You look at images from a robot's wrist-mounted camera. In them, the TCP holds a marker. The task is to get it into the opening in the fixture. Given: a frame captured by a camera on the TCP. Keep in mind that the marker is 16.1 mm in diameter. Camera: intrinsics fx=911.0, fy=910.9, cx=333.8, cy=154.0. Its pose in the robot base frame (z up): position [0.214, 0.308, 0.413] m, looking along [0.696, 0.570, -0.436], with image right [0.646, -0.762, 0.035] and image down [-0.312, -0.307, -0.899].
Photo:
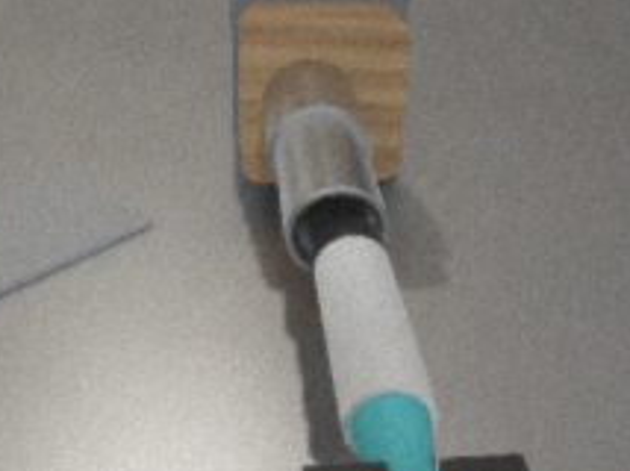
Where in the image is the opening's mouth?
(337,232)

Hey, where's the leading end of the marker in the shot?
(346,245)

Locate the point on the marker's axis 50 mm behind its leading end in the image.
(383,394)

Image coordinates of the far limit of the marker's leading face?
(352,271)

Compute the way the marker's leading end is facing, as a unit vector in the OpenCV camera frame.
[-0.12, -0.43, 0.90]

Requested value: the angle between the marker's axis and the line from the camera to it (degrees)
31.9°

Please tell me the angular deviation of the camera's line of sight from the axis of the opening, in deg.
31.7°

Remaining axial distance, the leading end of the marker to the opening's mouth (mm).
0.2 mm

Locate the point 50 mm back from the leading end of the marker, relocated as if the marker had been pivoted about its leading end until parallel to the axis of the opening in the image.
(382,397)

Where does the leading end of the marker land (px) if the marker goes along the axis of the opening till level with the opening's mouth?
(346,245)

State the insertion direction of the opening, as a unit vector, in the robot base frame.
[0.69, 0.73, 0.00]

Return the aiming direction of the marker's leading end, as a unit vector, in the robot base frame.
[0.68, 0.73, -0.01]

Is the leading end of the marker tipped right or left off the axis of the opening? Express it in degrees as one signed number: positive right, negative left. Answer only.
-0.4

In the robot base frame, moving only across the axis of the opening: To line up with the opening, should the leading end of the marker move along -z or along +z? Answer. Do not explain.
+z

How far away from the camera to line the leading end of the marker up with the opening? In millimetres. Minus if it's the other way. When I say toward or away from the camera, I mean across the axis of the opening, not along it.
-3.7

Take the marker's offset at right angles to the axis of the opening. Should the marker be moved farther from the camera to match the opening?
No

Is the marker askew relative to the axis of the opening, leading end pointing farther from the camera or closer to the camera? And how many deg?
Farther, 0.7°

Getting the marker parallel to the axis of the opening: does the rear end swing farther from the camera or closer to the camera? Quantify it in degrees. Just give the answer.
Farther, 0.7°

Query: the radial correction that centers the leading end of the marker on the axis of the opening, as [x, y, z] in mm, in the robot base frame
[-1.5, 1.4, 3.3]
